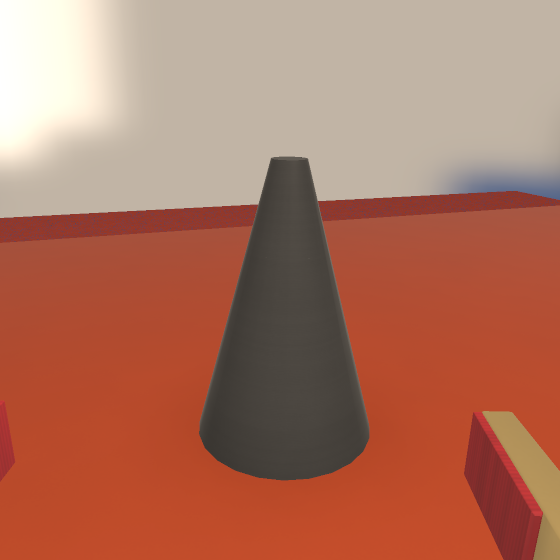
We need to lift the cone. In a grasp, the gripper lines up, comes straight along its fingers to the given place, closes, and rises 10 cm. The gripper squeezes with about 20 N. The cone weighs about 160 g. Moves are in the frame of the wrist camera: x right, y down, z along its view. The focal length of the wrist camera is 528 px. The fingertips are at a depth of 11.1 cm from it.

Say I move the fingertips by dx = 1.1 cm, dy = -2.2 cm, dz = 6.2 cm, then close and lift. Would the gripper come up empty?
Yes.
